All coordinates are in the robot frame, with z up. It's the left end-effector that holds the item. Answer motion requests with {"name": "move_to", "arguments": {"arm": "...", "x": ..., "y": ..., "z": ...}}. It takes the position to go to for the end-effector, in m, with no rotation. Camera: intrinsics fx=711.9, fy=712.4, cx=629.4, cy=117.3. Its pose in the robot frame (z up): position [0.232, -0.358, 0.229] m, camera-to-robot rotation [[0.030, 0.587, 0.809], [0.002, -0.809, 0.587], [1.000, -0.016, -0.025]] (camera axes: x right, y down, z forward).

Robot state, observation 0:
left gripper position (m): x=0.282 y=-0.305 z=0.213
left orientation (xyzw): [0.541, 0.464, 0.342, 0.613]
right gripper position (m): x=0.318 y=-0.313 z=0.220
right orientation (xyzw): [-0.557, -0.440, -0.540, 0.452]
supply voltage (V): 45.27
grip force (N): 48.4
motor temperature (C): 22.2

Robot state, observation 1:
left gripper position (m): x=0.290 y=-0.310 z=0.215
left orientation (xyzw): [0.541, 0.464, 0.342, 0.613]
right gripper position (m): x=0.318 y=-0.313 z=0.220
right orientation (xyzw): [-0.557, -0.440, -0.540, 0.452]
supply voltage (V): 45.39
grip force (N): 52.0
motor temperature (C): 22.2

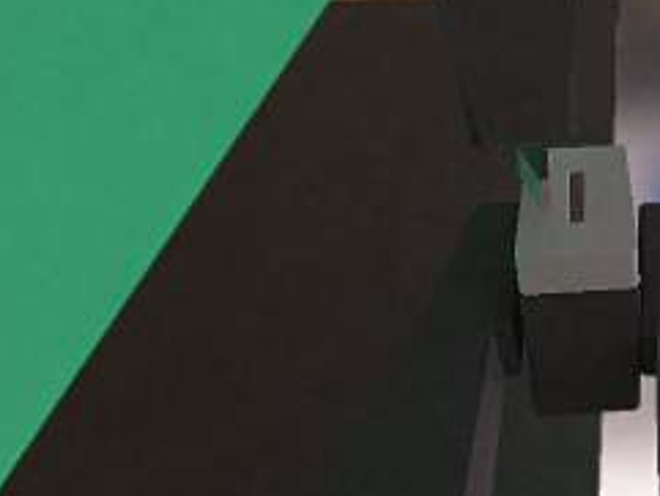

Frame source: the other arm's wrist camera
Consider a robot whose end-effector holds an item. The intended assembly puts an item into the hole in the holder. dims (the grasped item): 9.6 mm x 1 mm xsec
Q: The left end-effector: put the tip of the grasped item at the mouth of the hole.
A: {"name": "move_to", "arguments": {"arm": "left", "x": 0.292, "y": -0.309, "z": 0.219}}
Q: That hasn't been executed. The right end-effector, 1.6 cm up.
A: {"name": "move_to", "arguments": {"arm": "right", "x": 0.318, "y": -0.313, "z": 0.236}}
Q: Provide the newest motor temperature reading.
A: 22.2 C
